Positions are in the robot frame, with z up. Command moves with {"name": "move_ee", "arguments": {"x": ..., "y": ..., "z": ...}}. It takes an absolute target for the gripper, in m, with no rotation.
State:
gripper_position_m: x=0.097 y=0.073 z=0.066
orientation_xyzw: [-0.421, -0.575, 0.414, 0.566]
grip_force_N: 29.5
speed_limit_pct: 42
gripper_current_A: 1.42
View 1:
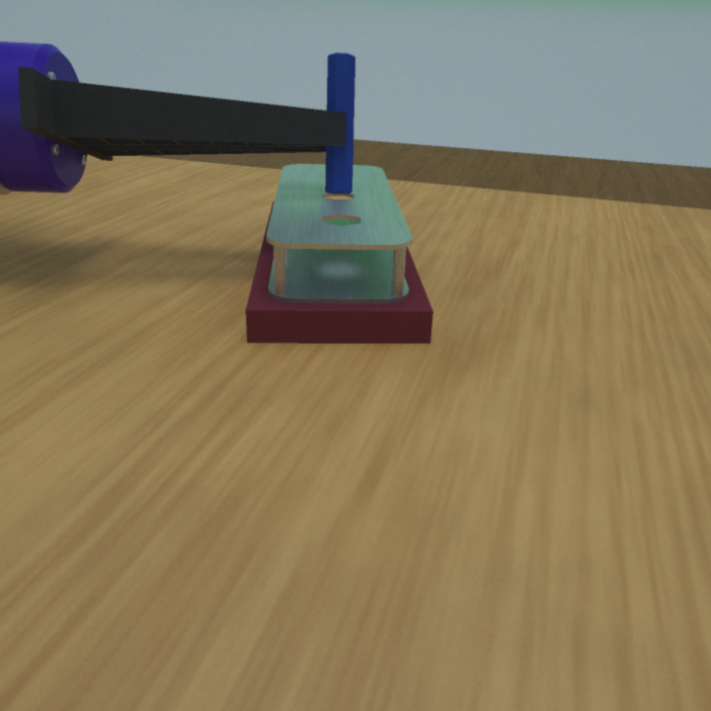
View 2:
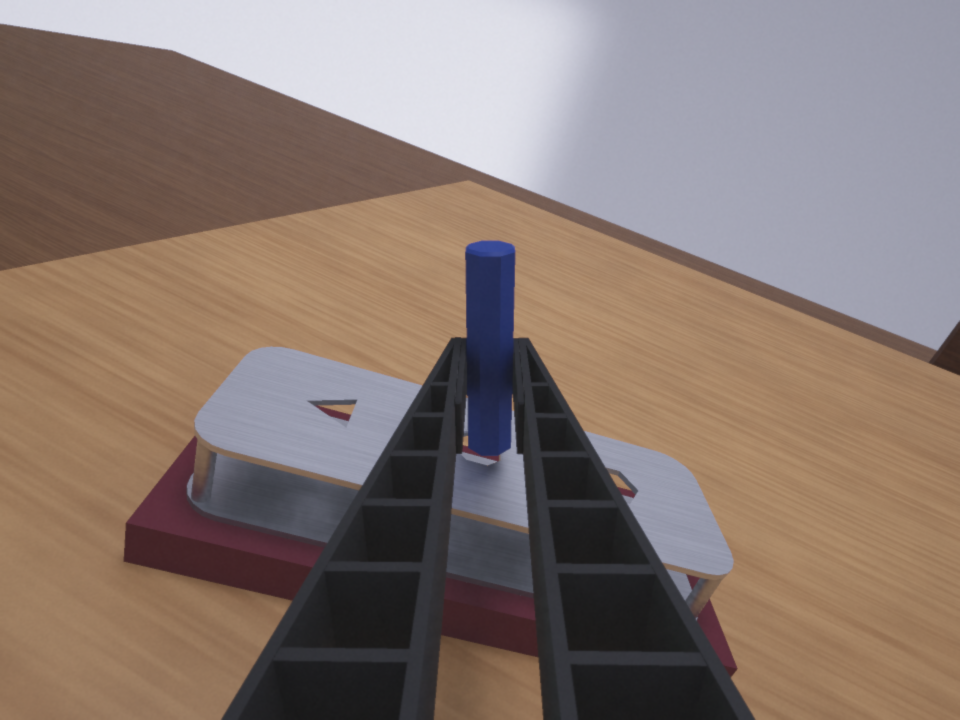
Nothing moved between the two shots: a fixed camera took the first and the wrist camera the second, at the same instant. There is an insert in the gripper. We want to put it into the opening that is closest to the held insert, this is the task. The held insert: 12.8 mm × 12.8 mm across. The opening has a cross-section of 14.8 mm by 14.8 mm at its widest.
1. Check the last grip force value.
29.5 N

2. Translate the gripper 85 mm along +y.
{"name": "move_ee", "arguments": {"x": 0.097, "y": 0.158, "z": 0.066}}

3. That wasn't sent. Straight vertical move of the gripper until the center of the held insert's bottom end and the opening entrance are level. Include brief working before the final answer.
Now at x=0.097 y=0.073 z=0.066
Move by x=0.000 y=0.000 z=-0.002
x: 0.097 + 0.000 = 0.097
y: 0.073 + 0.000 = 0.073
z: 0.066 - 0.002 = 0.064
So: {"name": "move_ee", "arguments": {"x": 0.097, "y": 0.073, "z": 0.064}}
